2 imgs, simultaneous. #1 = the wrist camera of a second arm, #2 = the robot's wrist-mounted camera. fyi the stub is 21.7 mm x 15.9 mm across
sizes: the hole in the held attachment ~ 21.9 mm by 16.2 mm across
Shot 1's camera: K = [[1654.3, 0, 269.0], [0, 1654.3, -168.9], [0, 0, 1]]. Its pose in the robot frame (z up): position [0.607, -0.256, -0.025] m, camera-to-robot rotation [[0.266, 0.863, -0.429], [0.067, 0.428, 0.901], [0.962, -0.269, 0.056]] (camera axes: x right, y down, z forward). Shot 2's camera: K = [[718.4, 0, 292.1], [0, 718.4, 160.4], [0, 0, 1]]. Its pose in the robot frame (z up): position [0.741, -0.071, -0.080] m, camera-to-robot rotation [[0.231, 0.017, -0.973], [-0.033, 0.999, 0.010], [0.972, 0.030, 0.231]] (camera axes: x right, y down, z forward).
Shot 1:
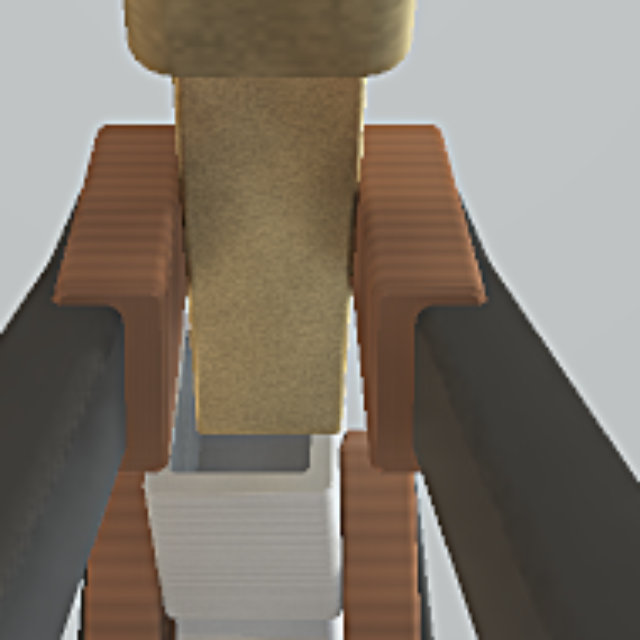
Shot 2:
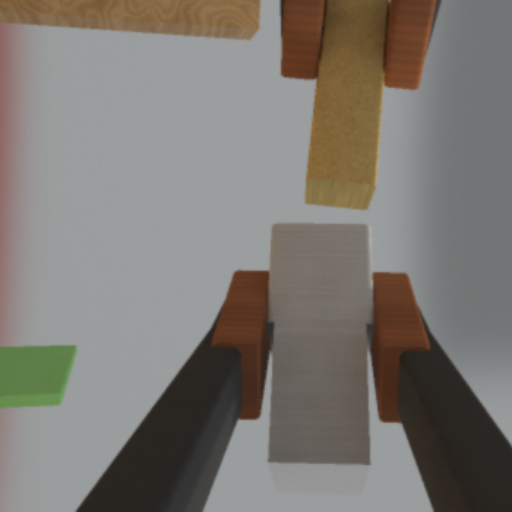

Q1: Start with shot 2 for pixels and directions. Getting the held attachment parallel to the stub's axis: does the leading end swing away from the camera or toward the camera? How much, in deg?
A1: 15 degrees toward
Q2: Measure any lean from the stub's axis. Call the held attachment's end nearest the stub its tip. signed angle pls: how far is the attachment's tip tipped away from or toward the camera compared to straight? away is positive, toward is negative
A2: +15°
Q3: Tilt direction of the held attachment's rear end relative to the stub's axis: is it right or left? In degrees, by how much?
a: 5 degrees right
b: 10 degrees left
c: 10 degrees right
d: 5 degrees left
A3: a
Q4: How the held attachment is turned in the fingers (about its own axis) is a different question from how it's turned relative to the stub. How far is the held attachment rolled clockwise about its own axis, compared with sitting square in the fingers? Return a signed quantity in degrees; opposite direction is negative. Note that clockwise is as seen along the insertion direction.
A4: 0
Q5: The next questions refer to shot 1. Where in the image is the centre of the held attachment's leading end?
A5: (245, 396)
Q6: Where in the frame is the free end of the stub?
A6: (269, 343)
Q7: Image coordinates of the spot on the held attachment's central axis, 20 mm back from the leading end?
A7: (258, 506)
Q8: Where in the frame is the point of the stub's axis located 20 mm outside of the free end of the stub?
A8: (269, 421)
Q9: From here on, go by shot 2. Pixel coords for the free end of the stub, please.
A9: (338, 195)
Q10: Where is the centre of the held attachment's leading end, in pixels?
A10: (320, 251)
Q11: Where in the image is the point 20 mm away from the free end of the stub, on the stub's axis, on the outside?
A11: (330, 278)
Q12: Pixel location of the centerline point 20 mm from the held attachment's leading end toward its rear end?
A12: (320, 334)
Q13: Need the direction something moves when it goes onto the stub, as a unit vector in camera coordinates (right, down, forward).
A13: [0.11, -0.94, 0.32]
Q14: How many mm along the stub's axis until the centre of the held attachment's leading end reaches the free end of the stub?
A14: 13.9 mm
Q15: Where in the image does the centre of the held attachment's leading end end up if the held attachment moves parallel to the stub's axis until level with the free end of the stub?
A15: (326, 194)
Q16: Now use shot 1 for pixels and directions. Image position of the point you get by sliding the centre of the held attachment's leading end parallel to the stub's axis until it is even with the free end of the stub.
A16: (244, 340)
